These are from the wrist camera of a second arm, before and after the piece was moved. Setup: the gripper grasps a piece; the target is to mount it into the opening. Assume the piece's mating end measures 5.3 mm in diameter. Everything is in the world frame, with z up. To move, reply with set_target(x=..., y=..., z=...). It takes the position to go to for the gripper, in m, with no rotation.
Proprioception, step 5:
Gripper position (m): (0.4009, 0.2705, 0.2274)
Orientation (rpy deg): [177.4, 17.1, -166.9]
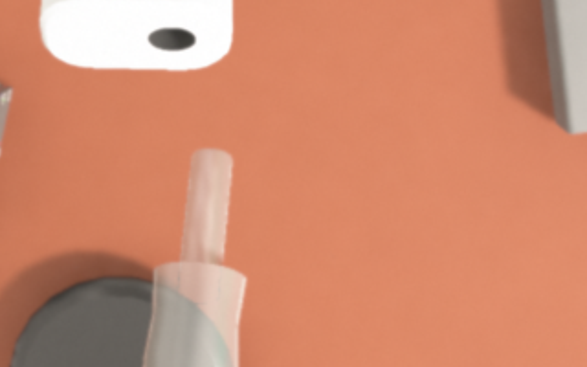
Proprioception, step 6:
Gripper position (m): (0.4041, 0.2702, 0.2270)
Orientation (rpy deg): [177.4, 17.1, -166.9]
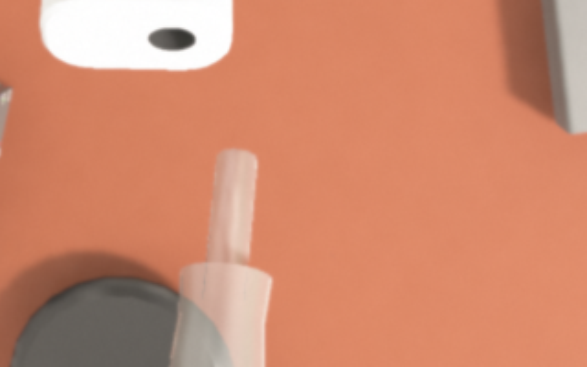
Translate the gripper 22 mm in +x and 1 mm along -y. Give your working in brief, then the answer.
Now at (0.4041, 0.2702, 0.2270)
Move by (0.0220, -0.0010, 0.0000)
x: 0.4041 + 0.0220 = 0.4261
y: 0.2702 - 0.0010 = 0.2692
z: 0.2270 + 0.0000 = 0.2270
Final answer: set_target(x=0.4261, y=0.2692, z=0.2270)
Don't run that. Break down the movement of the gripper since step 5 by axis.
(0.0032, -0.0003, -0.0004)
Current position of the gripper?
(0.4041, 0.2702, 0.2270)
